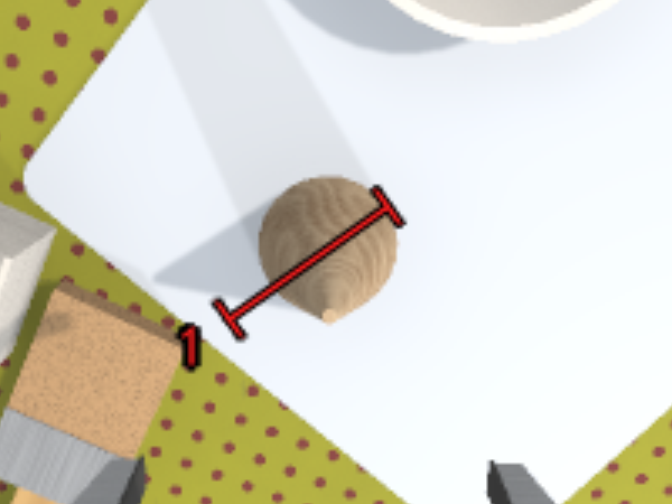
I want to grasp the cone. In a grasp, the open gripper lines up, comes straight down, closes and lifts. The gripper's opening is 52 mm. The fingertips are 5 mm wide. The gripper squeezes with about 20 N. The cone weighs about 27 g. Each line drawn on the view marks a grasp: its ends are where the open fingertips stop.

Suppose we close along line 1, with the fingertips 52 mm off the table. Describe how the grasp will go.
A finger catches its edge, and pushes it aside.
